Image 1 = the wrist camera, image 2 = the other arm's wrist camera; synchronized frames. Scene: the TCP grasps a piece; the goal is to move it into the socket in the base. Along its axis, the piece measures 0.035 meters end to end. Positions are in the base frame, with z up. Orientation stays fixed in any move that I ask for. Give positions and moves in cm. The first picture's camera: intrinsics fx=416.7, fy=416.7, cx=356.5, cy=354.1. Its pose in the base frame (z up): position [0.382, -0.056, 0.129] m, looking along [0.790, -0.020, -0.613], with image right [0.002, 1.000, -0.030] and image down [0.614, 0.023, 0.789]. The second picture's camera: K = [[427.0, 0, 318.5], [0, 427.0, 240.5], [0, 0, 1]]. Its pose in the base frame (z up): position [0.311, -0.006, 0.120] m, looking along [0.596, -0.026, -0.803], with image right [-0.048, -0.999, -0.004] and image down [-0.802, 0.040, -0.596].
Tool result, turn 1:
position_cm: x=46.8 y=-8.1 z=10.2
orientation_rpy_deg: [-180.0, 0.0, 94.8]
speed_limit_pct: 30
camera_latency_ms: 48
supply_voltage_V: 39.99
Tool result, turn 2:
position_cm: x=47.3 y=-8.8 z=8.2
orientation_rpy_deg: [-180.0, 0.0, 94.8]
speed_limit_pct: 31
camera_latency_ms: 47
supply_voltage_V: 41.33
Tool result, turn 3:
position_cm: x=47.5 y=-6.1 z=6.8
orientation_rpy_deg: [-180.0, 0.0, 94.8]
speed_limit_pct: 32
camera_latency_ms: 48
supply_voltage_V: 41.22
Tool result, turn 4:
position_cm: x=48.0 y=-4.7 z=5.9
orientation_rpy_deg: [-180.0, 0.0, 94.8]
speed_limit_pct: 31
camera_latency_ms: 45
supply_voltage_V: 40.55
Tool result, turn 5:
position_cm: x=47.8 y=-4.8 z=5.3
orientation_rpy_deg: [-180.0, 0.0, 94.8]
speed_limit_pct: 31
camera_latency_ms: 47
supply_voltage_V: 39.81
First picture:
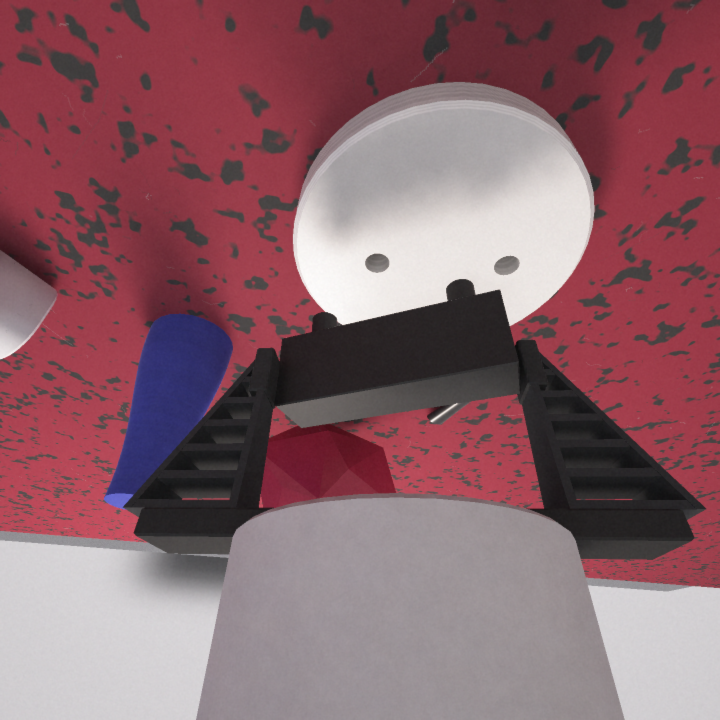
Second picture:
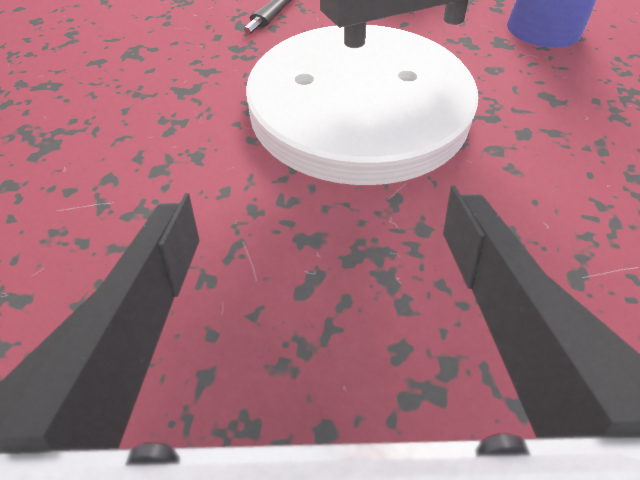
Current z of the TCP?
5.3 cm
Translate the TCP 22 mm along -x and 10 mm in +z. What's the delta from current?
x=-2.2 y=0.0 z=1.0
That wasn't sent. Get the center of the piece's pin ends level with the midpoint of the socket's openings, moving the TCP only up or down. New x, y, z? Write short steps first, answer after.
Now at x=47.8 y=-4.8 z=5.3
Move by x=0.0 y=0.0 z=-1.9
x: 47.8 + 0.0 = 47.8
y: -4.8 + 0.0 = -4.8
z: 5.3 - 1.9 = 3.4
Answer: x=47.8 y=-4.8 z=3.4
